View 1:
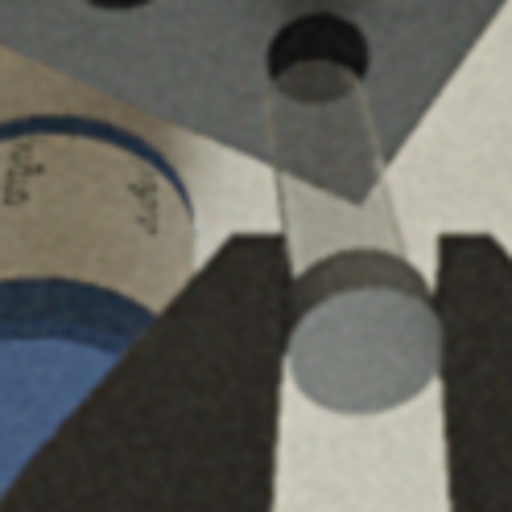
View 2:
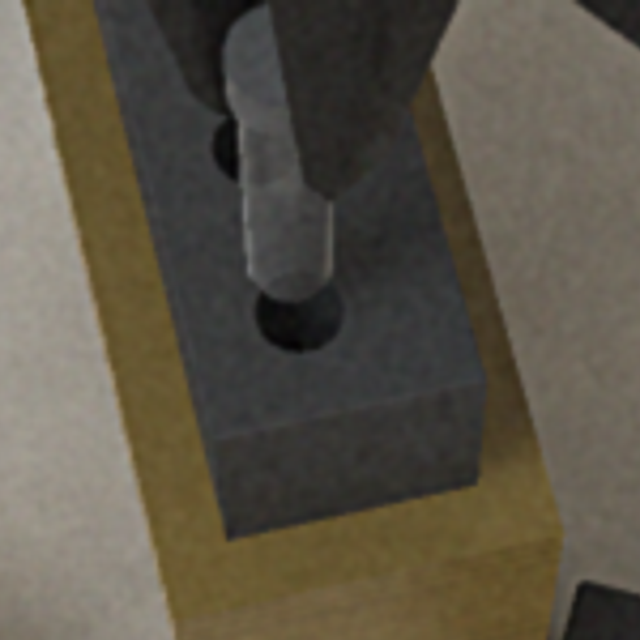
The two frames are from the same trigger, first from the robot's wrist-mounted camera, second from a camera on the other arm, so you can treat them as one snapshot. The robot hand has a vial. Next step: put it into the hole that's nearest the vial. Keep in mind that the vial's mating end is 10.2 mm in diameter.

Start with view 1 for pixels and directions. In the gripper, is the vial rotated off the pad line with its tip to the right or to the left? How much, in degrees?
7 deg left
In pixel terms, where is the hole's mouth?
x=318, y=59
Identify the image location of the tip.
x=314, y=101
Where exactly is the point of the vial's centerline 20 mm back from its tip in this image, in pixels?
x=337, y=212
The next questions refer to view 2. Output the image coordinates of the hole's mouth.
x=299, y=312
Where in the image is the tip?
x=290, y=266
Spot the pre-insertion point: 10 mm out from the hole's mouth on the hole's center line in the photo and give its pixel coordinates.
x=296, y=267
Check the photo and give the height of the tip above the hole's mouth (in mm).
9
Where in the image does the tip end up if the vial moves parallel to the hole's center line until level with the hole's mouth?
x=292, y=305
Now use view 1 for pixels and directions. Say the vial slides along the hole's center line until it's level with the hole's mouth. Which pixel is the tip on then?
x=306, y=59
